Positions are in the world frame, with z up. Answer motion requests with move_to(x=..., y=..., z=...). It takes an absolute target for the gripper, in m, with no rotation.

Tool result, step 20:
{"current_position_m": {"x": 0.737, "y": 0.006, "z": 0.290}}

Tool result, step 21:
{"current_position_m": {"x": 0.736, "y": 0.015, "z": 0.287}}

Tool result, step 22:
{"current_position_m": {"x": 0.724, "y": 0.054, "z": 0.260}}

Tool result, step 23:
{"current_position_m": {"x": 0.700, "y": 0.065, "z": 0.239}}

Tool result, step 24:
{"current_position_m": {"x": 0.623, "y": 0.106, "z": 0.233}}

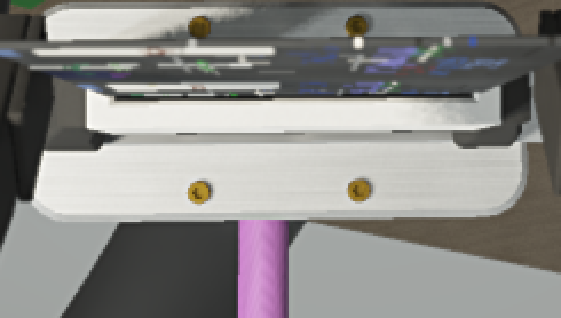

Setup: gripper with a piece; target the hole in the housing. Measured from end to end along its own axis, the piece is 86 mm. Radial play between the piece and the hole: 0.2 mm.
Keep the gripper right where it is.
move_to(x=0.623, y=0.106, z=0.233)
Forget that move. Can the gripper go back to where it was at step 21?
move_to(x=0.736, y=0.015, z=0.287)
